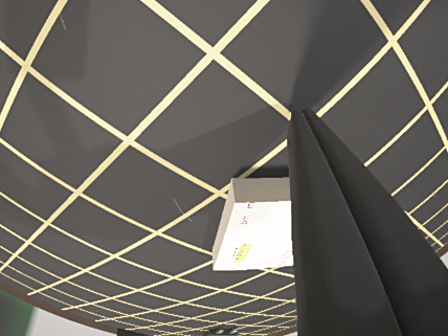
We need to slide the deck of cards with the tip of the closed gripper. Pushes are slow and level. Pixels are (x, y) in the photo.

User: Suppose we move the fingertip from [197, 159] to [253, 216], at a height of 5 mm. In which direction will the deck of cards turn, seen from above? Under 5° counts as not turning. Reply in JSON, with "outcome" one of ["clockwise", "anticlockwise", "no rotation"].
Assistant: {"outcome": "clockwise"}
